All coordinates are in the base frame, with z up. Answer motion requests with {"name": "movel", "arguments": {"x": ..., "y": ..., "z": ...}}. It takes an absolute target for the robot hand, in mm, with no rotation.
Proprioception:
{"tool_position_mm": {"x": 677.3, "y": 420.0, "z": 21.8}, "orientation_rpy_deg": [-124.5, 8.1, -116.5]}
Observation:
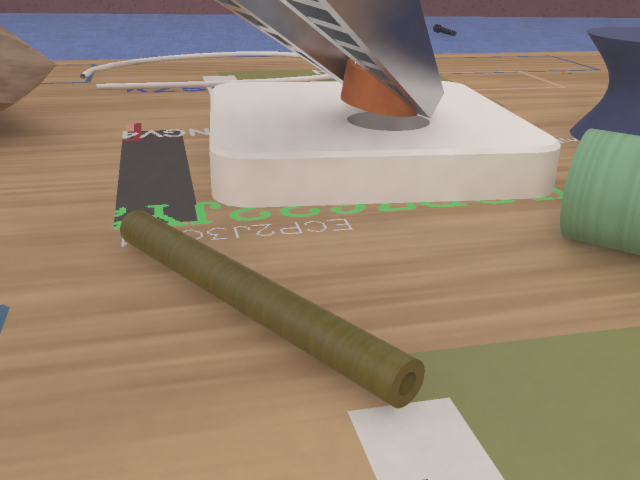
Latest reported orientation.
[-124.5, 8.1, -116.5]
